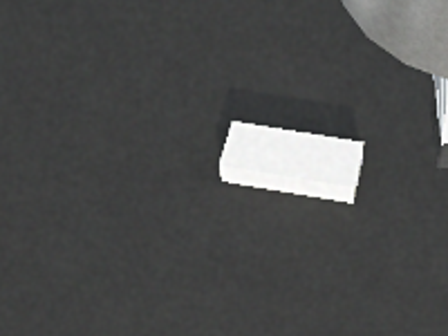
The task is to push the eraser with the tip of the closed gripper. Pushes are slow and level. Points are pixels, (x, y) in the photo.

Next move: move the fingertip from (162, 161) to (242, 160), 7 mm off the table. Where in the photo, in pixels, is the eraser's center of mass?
(292, 161)

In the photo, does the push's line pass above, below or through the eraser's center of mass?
Through it

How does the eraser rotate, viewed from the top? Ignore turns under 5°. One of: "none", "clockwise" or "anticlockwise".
none
